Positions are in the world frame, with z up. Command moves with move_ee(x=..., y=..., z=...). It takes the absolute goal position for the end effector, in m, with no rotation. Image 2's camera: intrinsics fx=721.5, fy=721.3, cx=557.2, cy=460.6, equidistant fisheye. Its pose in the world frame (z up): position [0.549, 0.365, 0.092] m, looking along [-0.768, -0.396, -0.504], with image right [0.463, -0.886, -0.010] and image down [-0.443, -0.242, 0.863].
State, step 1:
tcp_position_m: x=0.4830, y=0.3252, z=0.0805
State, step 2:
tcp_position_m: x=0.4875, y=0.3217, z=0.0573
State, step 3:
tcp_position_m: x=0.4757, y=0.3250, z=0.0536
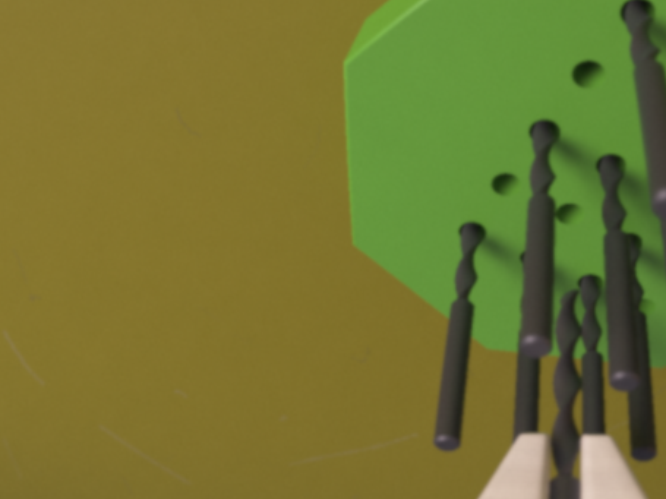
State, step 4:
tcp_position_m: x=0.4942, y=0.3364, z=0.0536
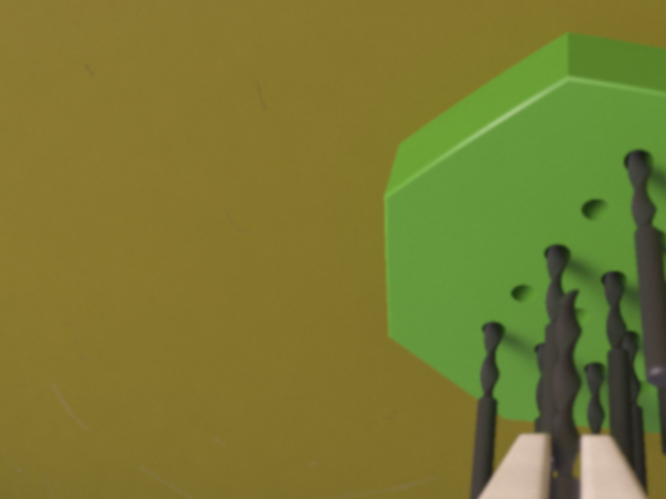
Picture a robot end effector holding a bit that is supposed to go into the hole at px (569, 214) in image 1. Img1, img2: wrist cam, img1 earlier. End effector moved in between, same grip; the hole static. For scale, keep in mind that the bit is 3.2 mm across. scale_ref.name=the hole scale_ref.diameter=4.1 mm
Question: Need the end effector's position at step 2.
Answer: x=0.4875, y=0.3217, z=0.0573
